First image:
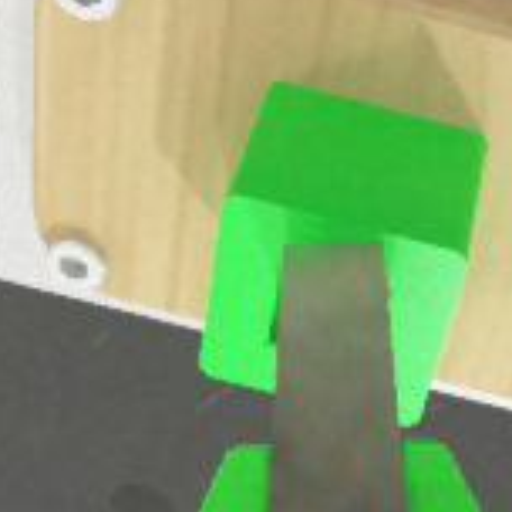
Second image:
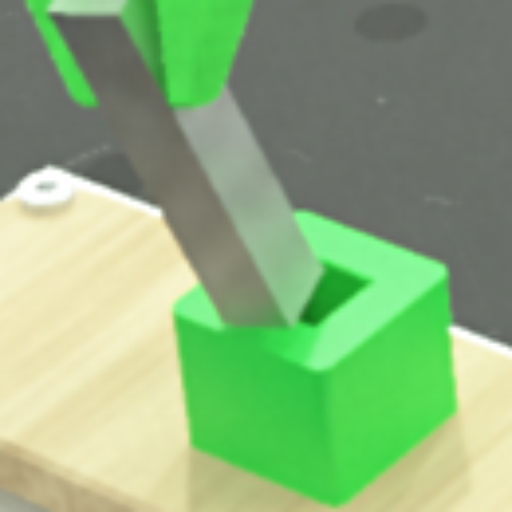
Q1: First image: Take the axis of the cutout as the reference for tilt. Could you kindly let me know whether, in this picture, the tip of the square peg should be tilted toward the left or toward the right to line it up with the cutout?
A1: The tip should be tilted toward the right.
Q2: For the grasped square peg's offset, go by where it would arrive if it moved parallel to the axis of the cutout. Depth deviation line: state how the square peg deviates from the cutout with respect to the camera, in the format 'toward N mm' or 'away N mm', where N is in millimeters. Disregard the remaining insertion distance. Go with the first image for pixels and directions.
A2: toward 5.3 mm
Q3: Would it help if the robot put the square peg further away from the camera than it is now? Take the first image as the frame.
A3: Yes
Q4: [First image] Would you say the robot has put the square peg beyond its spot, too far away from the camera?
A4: No
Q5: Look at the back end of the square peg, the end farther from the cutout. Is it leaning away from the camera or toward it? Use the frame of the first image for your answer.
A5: Toward it
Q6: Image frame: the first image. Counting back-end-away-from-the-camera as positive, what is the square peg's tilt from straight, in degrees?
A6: -16 degrees
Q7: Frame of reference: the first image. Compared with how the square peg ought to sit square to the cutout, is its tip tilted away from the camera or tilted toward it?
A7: Away from the camera
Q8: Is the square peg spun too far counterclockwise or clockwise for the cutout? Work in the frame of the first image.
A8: Counterclockwise
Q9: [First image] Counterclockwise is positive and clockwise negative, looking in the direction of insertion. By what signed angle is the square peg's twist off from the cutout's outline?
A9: +13°
